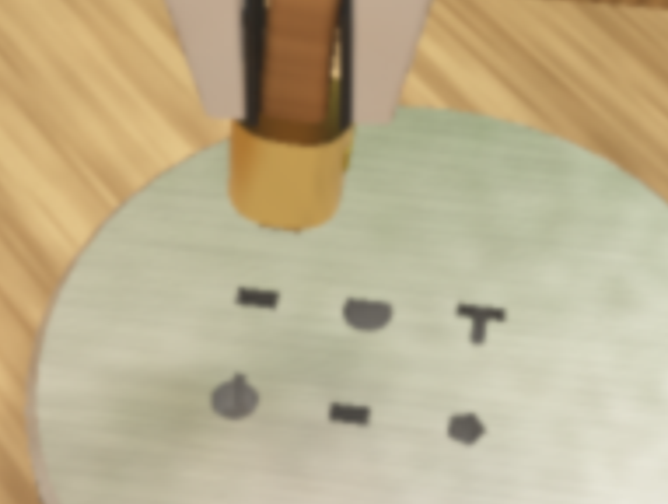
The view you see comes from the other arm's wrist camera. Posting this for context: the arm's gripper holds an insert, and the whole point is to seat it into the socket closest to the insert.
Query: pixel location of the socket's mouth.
(257, 298)
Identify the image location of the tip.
(281, 221)
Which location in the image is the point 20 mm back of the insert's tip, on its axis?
(292, 120)
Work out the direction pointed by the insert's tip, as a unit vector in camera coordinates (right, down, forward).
[-0.07, 0.62, 0.78]
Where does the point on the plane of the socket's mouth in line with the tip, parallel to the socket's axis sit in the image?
(284, 301)
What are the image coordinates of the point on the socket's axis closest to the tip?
(253, 218)
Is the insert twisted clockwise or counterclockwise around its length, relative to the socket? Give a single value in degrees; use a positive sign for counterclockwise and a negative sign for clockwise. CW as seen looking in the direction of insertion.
1
